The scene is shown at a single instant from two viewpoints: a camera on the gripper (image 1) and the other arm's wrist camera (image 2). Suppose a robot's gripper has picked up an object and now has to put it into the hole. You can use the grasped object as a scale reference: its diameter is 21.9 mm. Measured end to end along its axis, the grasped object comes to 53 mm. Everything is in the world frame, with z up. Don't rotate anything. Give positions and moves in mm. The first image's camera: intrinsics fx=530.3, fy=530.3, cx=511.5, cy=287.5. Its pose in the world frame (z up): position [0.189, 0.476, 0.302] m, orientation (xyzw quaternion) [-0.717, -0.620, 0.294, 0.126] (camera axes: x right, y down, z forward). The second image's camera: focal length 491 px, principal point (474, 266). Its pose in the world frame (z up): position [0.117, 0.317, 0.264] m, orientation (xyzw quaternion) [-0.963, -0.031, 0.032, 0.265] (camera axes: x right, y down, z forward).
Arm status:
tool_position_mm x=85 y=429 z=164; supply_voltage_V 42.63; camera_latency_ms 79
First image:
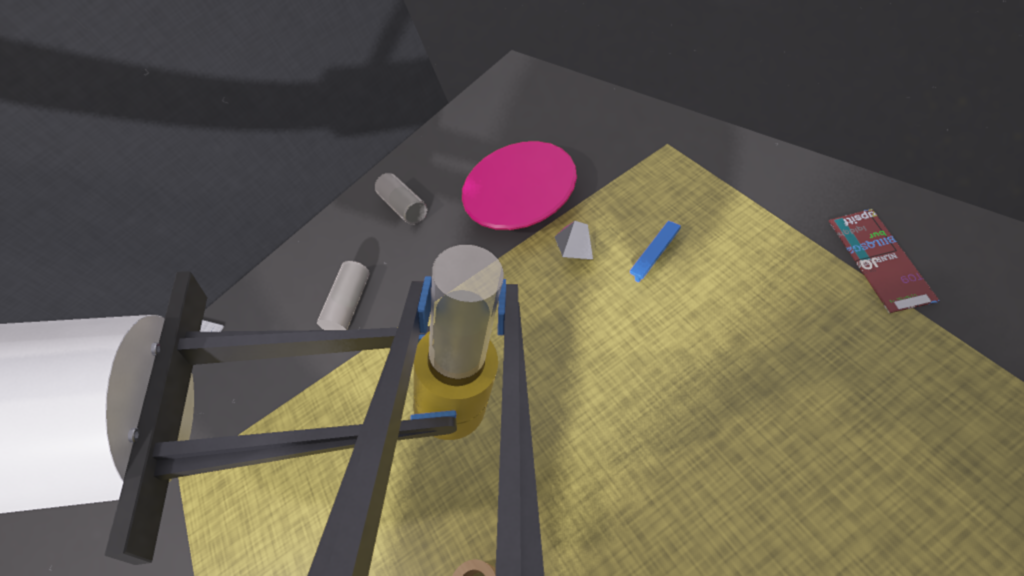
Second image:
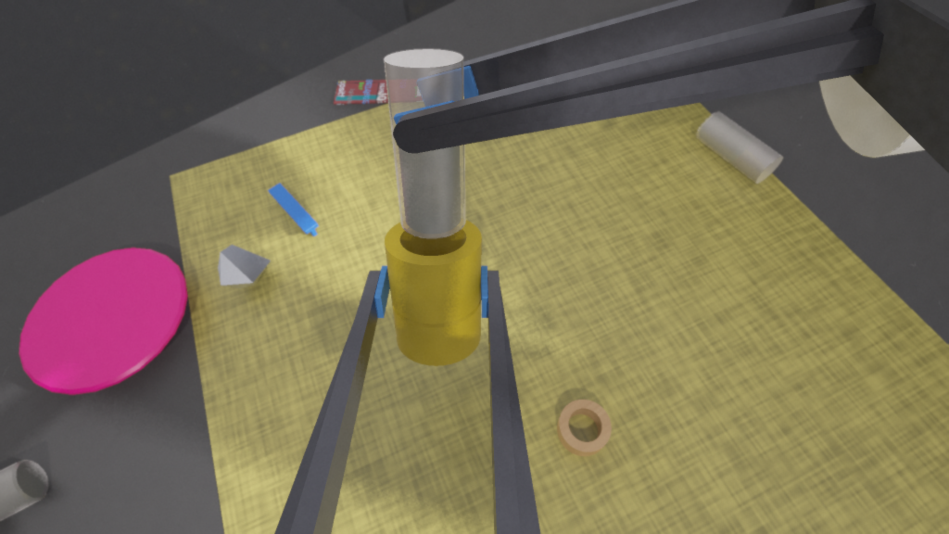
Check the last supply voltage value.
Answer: 42.63 V

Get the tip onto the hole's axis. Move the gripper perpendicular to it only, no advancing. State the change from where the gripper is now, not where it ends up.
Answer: x=0 y=0 z=0

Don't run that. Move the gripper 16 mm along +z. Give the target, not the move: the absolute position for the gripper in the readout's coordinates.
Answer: x=85 y=429 z=180
